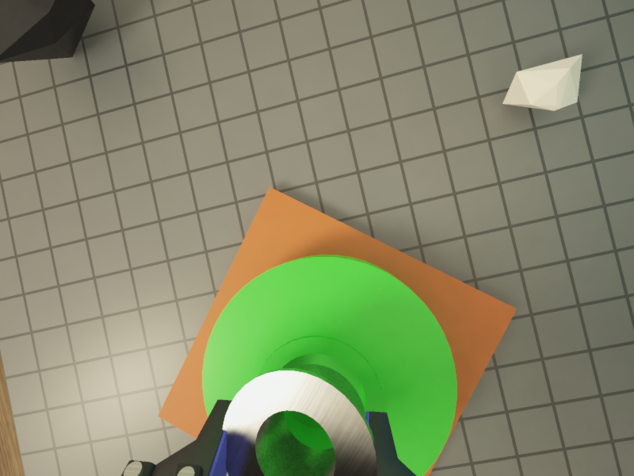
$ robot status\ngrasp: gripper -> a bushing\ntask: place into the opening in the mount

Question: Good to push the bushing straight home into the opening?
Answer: Not yet. Tilt the bushing's back end 10° right, pivoting on its leading end. Move the bushing 2.4 mm to the far side. Then guide it straight in.
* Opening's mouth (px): (316, 402)
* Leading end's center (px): (316, 414)
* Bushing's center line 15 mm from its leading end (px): (302, 438)
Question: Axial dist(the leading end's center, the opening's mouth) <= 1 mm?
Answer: No
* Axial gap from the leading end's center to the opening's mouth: 13.3 mm
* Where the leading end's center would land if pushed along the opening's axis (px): (319, 396)
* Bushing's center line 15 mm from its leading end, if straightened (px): (311, 439)
